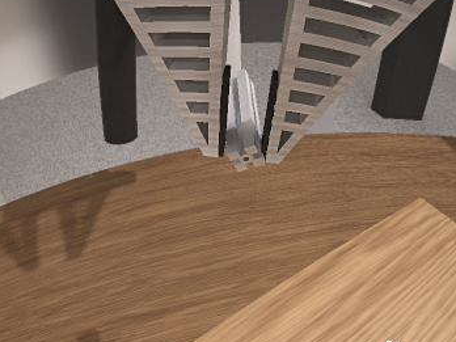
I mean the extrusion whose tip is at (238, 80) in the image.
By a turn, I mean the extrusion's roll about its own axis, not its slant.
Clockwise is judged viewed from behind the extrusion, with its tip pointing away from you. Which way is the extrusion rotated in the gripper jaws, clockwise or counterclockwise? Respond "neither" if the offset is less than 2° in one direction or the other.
Counterclockwise
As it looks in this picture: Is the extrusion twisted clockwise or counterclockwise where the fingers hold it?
Counterclockwise
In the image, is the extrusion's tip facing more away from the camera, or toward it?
Away
